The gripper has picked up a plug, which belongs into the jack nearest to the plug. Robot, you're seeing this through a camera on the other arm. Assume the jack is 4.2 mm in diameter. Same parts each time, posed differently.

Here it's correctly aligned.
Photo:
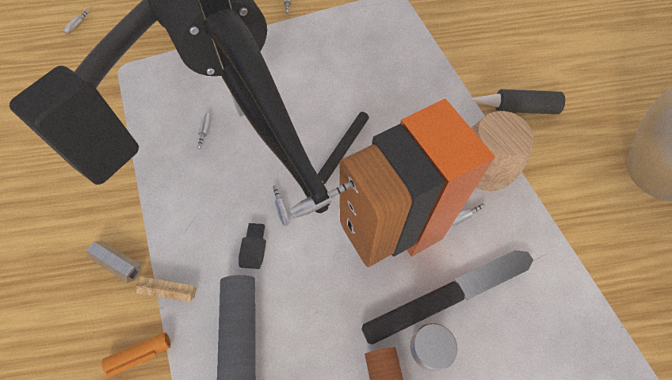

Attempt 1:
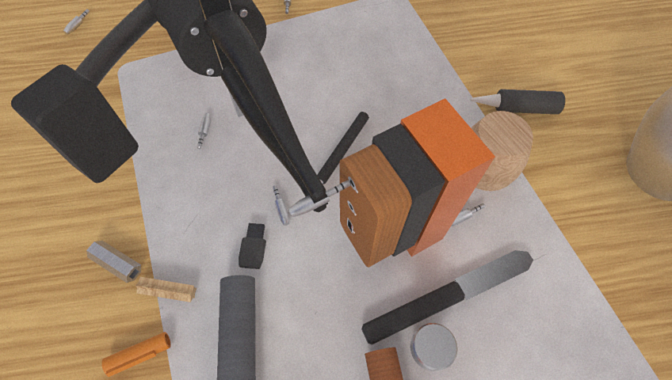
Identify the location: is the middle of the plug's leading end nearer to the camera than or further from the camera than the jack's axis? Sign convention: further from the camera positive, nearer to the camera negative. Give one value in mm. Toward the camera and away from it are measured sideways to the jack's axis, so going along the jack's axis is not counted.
3
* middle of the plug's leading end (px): (349, 182)
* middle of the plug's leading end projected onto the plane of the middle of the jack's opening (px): (350, 182)

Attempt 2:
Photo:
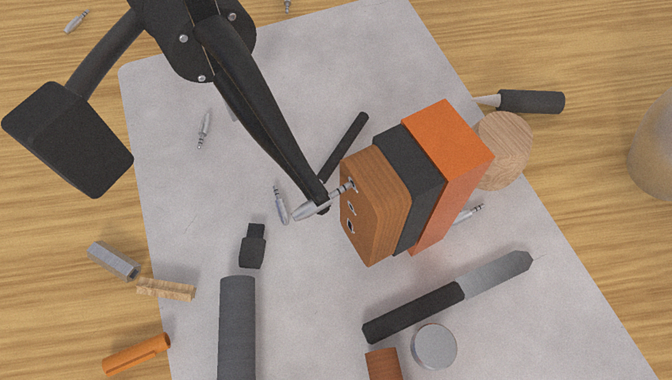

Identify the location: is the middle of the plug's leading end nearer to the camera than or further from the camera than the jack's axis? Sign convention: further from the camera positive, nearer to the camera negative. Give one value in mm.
0
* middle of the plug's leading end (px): (351, 183)
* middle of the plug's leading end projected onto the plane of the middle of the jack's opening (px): (352, 183)

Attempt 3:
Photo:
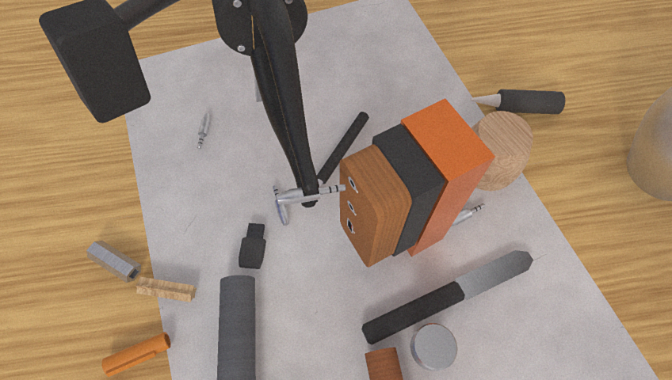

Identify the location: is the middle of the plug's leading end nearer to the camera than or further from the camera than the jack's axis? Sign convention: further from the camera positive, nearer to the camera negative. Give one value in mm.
-2
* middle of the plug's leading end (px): (345, 187)
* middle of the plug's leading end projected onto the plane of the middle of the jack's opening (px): (353, 183)

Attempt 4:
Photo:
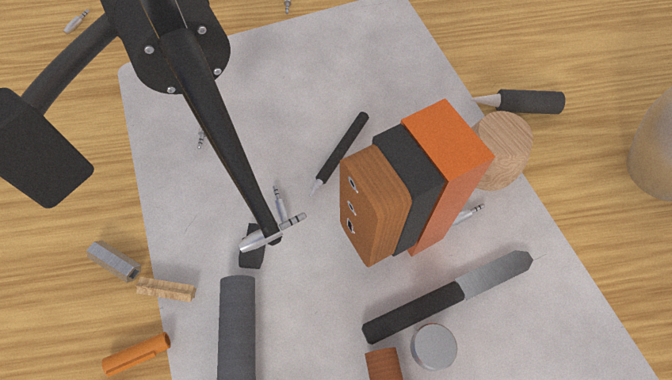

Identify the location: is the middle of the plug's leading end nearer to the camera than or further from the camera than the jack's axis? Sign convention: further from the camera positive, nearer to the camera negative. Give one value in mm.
-4
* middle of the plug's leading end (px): (305, 214)
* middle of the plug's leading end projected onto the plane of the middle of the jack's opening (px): (357, 188)

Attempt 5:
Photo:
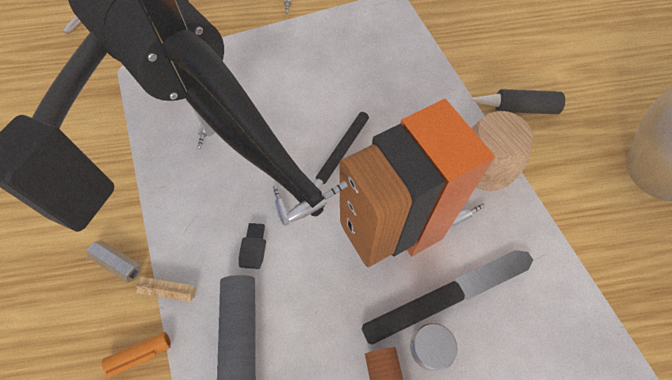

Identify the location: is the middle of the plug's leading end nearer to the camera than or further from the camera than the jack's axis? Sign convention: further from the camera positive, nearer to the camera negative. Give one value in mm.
0
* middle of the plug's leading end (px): (347, 183)
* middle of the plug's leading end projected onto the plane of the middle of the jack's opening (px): (351, 181)

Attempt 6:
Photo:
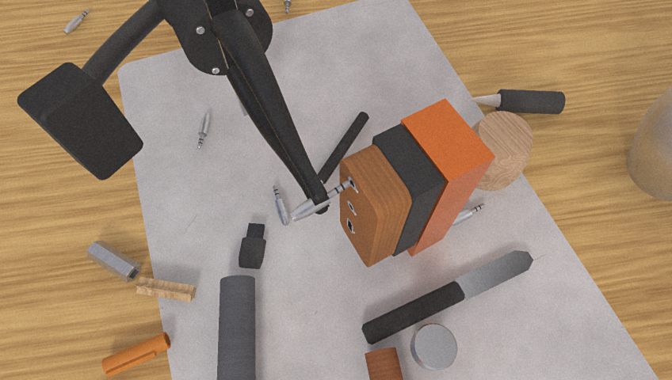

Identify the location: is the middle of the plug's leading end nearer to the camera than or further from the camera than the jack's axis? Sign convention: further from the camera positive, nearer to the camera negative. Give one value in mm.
1
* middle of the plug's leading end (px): (350, 182)
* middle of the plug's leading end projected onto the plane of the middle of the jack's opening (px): (351, 181)

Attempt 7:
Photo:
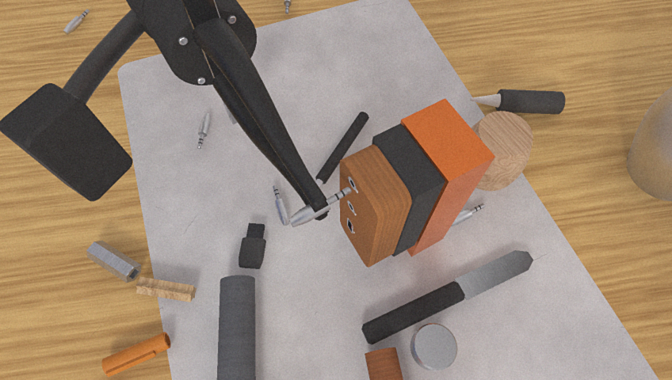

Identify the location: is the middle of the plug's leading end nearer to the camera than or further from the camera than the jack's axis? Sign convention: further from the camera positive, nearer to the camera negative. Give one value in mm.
-1
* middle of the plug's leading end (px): (350, 189)
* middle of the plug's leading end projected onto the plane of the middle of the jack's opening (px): (354, 186)
